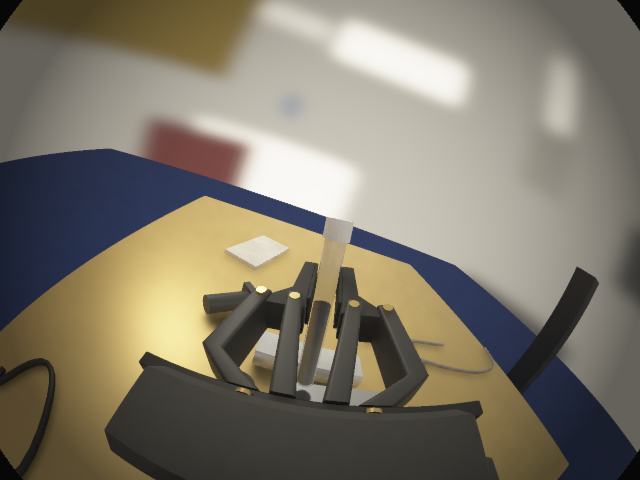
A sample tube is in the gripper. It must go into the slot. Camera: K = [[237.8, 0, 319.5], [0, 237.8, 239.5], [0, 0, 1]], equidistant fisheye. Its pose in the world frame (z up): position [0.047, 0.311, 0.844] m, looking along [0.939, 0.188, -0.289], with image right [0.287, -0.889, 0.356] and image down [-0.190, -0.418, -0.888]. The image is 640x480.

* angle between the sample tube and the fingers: 108°
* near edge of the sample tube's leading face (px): (303, 387)
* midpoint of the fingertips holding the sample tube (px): (327, 277)

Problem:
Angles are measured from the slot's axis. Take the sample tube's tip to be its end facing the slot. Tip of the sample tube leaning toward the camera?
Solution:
Yes

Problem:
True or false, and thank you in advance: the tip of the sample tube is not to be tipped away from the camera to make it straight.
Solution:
False
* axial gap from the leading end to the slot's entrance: 19 mm

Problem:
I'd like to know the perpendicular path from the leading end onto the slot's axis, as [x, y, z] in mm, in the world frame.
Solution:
[0.5, 0.2, 0.0]
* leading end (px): (304, 382)

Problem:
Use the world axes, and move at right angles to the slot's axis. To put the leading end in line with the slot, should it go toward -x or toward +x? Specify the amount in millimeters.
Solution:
0 mm

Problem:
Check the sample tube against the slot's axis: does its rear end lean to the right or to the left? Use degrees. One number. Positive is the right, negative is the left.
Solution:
+2
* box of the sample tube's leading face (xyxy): [296, 377, 312, 387]

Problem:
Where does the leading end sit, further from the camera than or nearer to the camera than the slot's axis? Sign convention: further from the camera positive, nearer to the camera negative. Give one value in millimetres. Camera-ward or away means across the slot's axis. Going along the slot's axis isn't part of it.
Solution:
0
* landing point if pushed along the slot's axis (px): (301, 397)

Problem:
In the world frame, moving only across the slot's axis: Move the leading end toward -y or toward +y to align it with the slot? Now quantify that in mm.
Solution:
0 mm
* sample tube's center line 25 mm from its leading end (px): (311, 353)
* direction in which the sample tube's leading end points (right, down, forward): [-0.20, 0.97, 0.12]

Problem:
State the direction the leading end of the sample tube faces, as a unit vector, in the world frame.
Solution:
[-0.13, -0.21, -0.97]
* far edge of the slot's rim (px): (302, 390)

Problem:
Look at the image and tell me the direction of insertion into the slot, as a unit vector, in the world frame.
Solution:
[0.05, -0.21, -0.98]
